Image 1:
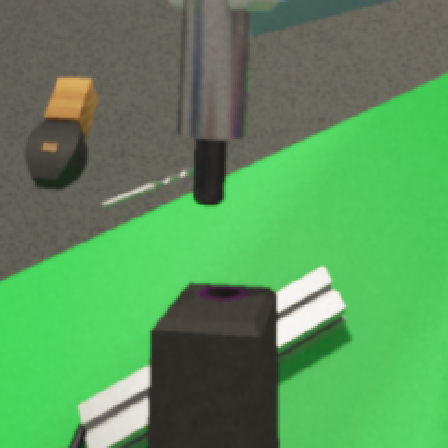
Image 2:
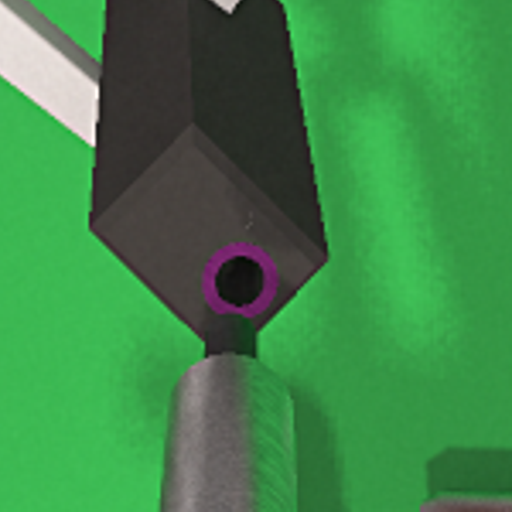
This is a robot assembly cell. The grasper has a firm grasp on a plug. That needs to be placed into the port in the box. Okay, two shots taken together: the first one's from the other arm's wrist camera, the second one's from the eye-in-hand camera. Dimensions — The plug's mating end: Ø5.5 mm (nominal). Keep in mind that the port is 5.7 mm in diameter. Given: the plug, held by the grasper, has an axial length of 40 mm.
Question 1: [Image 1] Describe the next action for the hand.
Swing the plug's tail end 2.2 degrees left and 2.9 degrees away from the camera, pivoting on its tip. Shift the plug 2.7 mm right and 4.1 mm away from the camera. Then slide it straight in.
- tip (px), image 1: (208, 203)
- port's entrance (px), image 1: (223, 293)
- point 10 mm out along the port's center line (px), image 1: (224, 227)
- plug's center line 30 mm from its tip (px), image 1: (216, 20)
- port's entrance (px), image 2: (240, 280)
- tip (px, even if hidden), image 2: (231, 333)
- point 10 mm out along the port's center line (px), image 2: (245, 346)
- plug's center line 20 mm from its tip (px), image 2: (228, 498)
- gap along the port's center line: 14.3 mm
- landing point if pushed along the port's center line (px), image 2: (224, 240)
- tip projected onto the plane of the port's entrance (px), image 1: (207, 300)
